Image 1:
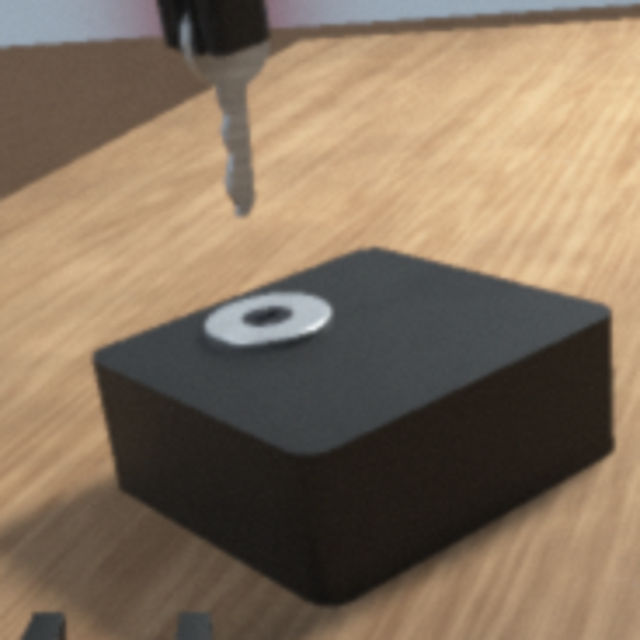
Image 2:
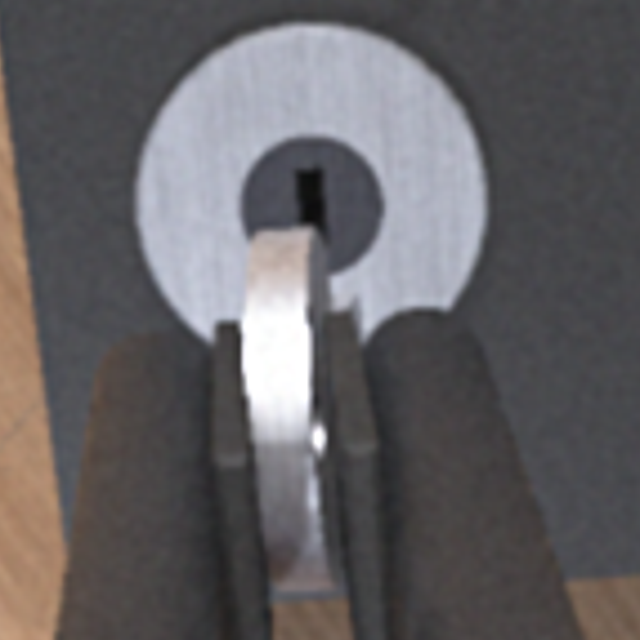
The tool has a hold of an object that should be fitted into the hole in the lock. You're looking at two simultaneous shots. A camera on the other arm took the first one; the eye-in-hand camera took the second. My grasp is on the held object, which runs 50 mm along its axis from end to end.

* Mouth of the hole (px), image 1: (267,316)
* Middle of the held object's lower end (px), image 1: (241,217)
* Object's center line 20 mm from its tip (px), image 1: (234,128)
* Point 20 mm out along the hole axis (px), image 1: (256,237)
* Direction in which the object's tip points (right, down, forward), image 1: [0.07, 0.95, 0.30]
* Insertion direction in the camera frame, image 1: [0.13, 0.90, 0.42]
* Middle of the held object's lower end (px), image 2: (348,331)
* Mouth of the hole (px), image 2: (311,207)
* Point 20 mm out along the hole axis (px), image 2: (309,254)
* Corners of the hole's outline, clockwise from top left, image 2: (293,169), (323,166), (329,245), (300,248)
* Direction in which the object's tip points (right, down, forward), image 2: [0.10, -0.26, 0.96]
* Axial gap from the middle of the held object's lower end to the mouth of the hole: 0.027 m
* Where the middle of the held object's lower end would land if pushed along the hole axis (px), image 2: (346,260)
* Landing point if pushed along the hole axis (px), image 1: (258,325)
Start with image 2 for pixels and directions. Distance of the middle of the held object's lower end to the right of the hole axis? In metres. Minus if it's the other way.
+0.003
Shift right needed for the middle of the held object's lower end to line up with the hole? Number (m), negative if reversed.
-0.003
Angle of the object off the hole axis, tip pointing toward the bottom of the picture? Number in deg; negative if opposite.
+7
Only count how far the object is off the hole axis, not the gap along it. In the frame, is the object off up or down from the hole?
down
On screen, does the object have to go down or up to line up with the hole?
Up
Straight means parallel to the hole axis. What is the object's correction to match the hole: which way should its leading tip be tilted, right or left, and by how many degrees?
Left, 5 degrees
